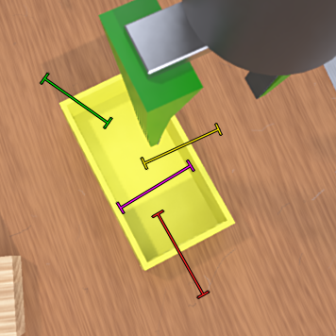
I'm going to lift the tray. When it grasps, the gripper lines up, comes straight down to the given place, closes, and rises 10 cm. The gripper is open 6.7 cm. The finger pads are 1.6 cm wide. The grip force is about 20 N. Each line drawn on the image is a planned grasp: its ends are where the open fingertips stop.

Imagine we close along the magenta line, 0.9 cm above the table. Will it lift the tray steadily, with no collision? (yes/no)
no
